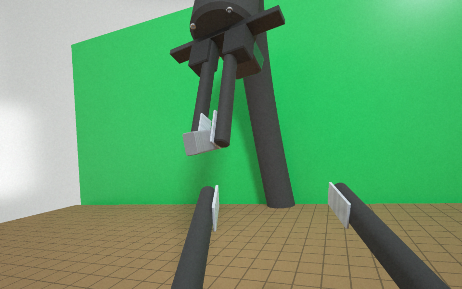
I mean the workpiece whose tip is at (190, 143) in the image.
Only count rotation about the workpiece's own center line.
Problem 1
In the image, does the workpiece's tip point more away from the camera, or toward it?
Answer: toward
